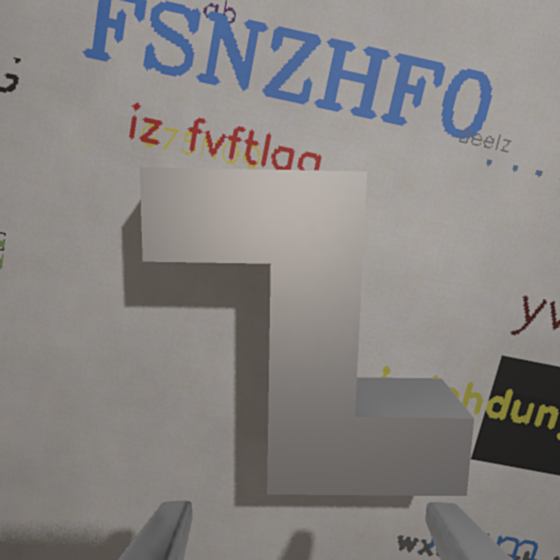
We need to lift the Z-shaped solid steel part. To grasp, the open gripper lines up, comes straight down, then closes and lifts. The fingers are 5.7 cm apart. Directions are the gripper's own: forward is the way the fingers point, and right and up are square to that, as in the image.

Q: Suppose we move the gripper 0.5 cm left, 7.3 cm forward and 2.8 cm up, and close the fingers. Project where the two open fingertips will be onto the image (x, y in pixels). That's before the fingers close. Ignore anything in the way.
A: (207, 320) and (363, 321)

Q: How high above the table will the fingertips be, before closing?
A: 0.8 cm

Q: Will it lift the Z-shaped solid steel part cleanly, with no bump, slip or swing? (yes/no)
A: yes

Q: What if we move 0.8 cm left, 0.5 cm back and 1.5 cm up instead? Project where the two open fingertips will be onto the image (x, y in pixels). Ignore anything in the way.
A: (154, 467) and (403, 468)

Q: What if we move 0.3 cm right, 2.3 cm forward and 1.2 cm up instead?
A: (214, 421) and (416, 423)

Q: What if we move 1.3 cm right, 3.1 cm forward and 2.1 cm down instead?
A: (249, 509) and (434, 510)

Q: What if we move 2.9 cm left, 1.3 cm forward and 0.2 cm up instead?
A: (89, 475) and (305, 476)

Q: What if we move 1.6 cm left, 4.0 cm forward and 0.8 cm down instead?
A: (161, 454) and (341, 456)

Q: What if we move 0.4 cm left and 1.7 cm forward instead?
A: (185, 473) and (392, 474)
